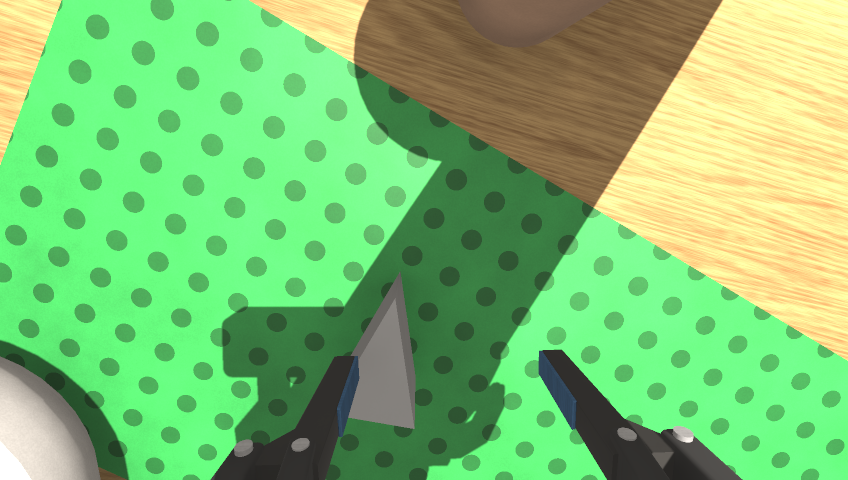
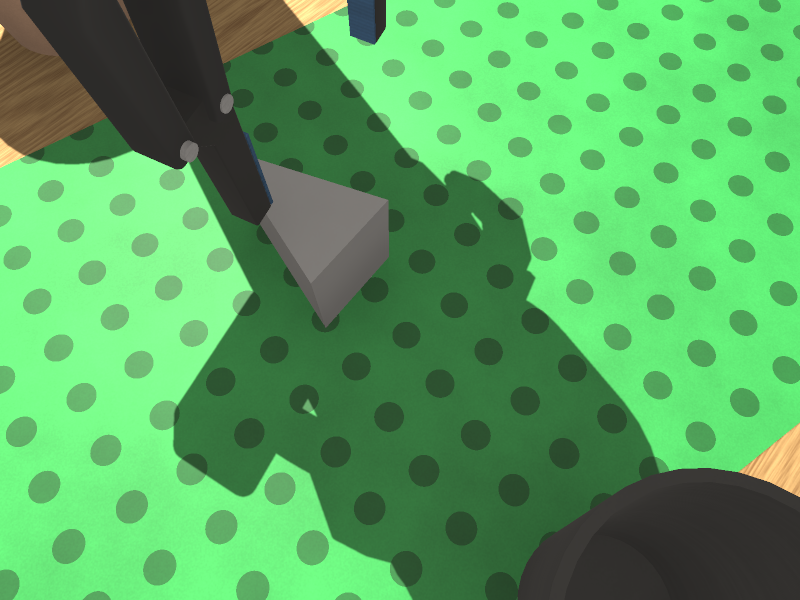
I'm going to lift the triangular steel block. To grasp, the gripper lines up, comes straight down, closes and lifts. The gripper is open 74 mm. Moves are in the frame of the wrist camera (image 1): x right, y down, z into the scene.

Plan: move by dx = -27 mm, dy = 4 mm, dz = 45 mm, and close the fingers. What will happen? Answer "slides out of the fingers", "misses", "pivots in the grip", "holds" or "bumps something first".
holds

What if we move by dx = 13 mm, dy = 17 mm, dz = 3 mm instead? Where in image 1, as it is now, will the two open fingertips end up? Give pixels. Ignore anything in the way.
(391, 405) and (567, 399)

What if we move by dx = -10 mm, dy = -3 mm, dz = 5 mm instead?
(336, 354) and (510, 349)
